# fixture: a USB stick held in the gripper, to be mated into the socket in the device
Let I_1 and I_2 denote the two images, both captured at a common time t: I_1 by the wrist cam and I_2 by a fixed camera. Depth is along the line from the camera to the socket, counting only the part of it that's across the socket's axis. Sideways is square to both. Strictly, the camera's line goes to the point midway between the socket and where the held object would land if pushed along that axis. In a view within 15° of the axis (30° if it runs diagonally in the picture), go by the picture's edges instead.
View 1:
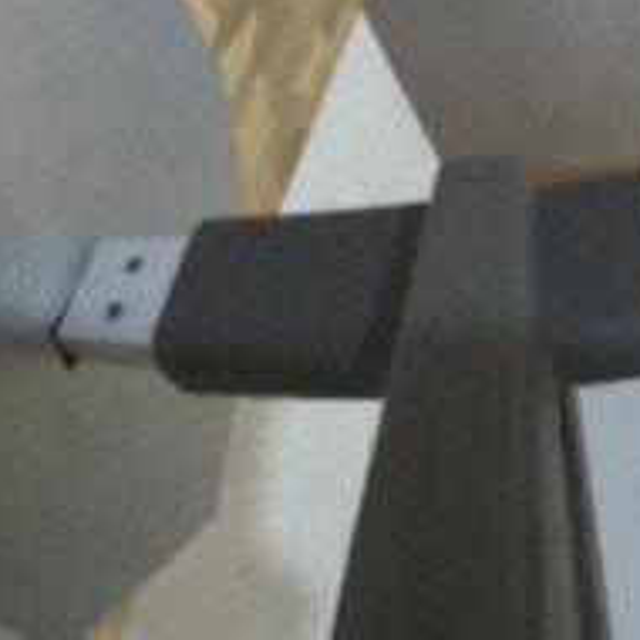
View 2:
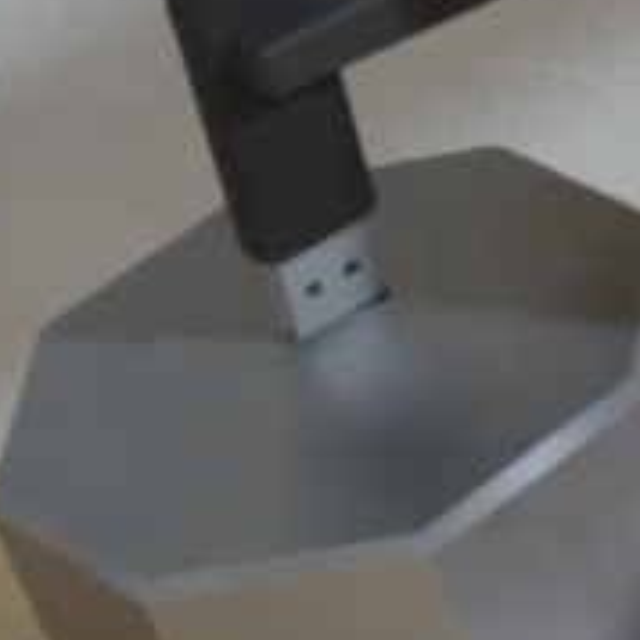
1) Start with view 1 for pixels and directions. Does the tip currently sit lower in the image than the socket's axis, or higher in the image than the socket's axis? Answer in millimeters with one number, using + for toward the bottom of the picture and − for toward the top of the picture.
-1.3
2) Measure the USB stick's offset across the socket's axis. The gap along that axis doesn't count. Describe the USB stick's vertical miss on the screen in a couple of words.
Too far up
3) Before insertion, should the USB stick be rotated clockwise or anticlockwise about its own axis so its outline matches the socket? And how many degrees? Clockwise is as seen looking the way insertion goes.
19° clockwise
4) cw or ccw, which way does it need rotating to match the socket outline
cw
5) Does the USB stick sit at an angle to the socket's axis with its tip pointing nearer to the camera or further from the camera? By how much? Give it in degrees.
5° further
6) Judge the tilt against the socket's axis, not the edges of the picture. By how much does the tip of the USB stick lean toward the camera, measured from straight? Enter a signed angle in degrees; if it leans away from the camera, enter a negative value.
-5°
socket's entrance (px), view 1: (89, 313)
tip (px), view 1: (90, 300)
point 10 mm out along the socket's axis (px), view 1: (178, 317)
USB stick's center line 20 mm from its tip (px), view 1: (273, 303)
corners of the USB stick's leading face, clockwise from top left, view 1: (100, 237), (124, 266), (81, 364), (53, 336)
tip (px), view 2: (333, 309)
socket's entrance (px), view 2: (334, 306)
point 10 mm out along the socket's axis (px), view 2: (307, 239)
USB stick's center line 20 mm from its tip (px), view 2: (293, 172)
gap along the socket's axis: 0.6 mm
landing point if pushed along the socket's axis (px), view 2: (334, 313)
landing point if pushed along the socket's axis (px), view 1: (85, 299)
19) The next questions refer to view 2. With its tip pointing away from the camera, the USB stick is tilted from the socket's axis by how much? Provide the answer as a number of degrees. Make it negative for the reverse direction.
3
